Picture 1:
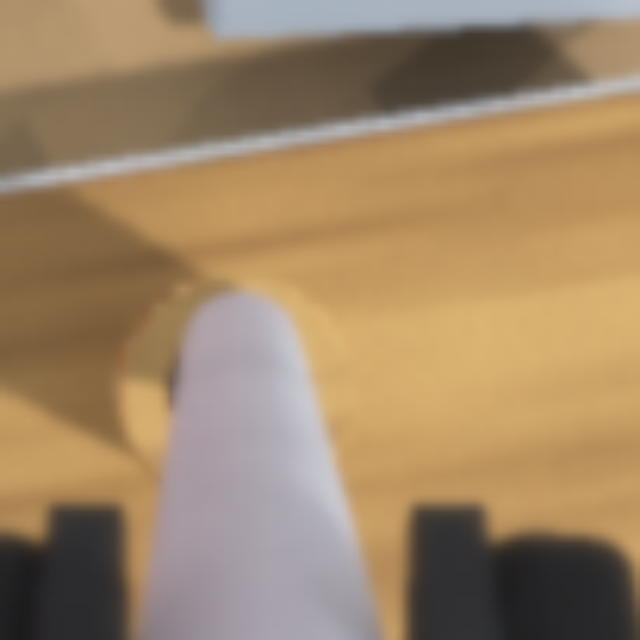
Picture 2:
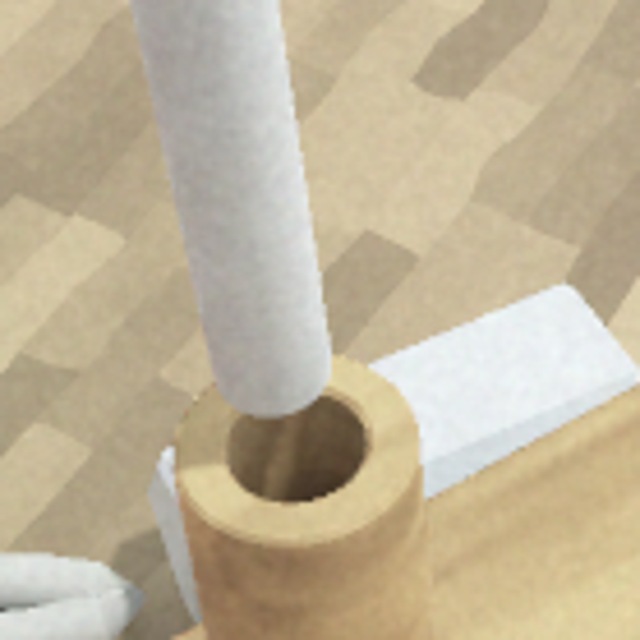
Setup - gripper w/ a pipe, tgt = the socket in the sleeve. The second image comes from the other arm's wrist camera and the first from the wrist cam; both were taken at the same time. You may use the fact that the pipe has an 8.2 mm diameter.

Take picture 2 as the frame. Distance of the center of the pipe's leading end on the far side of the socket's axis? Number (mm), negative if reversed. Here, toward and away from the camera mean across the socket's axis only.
2.9

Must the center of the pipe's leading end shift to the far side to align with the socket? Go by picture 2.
no

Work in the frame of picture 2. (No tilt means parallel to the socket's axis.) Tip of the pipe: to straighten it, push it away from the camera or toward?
Toward

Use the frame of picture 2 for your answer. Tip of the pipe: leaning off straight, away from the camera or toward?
Away

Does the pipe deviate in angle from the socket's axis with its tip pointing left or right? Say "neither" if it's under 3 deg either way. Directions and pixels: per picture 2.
neither

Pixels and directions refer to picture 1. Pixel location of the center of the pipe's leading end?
(240, 351)

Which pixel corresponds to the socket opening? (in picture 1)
(237, 394)

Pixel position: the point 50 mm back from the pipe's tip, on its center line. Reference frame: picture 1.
(248, 468)

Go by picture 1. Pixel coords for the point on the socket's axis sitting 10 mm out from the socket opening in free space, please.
(246, 396)

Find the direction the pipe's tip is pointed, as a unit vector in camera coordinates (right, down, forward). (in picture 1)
[-0.02, -0.27, 0.96]

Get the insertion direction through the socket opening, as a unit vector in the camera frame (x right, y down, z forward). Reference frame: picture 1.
[-0.08, -0.16, 0.99]

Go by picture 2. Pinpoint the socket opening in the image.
(295, 442)

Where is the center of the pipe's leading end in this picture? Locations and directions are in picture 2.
(272, 366)

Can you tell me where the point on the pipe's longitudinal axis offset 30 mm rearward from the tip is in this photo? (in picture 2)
(219, 81)

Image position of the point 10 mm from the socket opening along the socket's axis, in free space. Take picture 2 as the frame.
(281, 345)

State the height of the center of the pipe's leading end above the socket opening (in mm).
4.9 mm

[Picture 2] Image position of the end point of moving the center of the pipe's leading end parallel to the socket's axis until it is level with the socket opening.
(279, 412)

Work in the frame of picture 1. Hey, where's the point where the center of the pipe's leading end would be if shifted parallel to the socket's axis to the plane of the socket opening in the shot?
(236, 352)

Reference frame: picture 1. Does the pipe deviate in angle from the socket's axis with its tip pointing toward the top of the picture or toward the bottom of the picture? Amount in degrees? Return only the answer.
up, 7 deg

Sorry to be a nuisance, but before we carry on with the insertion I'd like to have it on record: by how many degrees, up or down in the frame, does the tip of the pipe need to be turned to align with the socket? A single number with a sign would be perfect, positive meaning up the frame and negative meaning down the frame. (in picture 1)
-7°

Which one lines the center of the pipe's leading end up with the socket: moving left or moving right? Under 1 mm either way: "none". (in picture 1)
none

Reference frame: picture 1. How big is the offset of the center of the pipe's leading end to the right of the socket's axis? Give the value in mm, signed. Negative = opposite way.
0.0
